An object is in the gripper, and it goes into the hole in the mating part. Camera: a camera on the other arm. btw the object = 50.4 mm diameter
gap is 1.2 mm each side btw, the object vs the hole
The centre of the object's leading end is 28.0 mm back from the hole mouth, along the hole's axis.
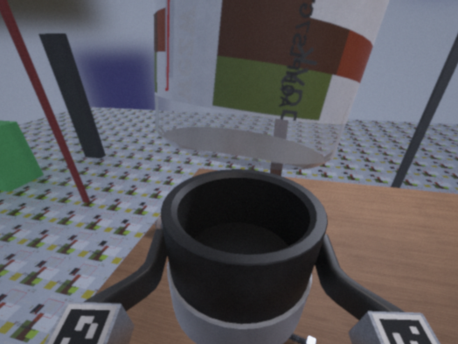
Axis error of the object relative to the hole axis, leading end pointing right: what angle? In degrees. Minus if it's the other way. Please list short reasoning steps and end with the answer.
Leading end at [244, 143]
30 mm back along its center line: [264, 15]
If it were straight, that would be at [252, 10]
The difference has a component of 12.9 px right
At about 4.36 px/mm, that's 12.9 / 4.36 = 3.0 mm
Its back end leans asin(3.0 / 30) = 6° that way, so its leading end points left
So: -6
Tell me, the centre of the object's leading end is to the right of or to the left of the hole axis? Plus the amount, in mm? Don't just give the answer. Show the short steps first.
Leading end at [244, 143], hole at [243, 203]
Gap along the axis ≈ 28.0 mm
Pushed straight in, it lands at [239, 218]
Its miss has a component of 3.1 px left
Scale that way ≈ 2.61 px/mm
Offset = 3.1 / 2.61 = 1.2 mm
So: 1.2 mm left
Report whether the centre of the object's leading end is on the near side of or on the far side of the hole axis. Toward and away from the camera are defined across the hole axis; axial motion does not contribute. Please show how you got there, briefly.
Leading end at [244, 143], hole at [243, 203]
Gap along the axis ≈ 28.0 mm
Pushed straight in, it lands at [239, 218]
Its miss has a component of 15.6 px to the near side
Scale that way ≈ 1.49 px/mm
Offset = 15.6 / 1.49 = 10.5 mm
So: near side
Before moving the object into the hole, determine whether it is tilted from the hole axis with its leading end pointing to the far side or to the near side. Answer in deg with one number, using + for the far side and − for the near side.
-7
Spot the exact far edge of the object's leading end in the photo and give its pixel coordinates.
[244, 130]
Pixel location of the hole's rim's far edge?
[245, 174]
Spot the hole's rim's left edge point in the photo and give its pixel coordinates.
[178, 198]
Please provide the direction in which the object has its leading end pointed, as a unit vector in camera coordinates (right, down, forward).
[-0.13, 0.87, 0.47]
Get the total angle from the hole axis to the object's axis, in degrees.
9
